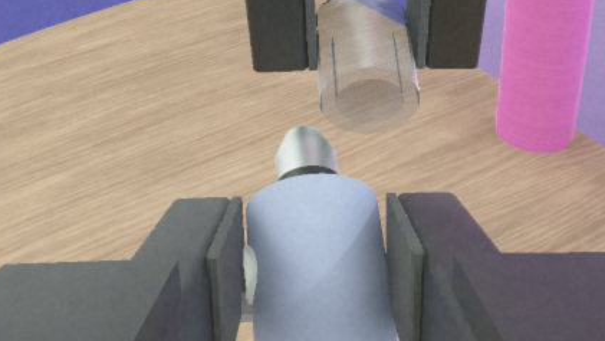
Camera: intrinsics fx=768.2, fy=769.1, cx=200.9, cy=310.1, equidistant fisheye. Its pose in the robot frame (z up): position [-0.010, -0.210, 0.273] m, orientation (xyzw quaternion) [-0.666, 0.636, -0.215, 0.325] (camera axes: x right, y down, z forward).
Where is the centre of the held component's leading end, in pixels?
[302, 136]
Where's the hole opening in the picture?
[369, 102]
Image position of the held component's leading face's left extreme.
[285, 138]
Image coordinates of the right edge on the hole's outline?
[403, 100]
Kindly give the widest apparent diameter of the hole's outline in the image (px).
68 px
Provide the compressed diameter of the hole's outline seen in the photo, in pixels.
45 px
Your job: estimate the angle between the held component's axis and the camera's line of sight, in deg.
55.6°
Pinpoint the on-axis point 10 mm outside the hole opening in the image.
[374, 143]
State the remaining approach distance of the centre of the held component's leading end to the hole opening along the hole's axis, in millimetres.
5.4 mm
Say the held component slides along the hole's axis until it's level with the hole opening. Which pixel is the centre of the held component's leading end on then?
[302, 114]
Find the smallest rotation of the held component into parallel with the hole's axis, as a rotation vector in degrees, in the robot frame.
[1, 5, -4]
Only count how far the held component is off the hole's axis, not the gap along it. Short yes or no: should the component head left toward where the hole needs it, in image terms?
No
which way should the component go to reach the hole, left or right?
right
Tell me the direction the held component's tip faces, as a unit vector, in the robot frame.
[0.91, 0.08, 0.40]
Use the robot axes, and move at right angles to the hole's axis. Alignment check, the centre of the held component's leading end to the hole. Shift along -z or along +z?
+z
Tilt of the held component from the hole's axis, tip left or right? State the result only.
left
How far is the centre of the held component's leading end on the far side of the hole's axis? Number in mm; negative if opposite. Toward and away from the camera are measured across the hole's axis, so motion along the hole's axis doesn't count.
2.5
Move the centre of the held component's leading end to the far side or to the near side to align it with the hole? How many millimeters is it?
near side, 2.5 mm
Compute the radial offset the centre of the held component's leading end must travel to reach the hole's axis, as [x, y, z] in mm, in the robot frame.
[-0.9, -12.8, 2.7]
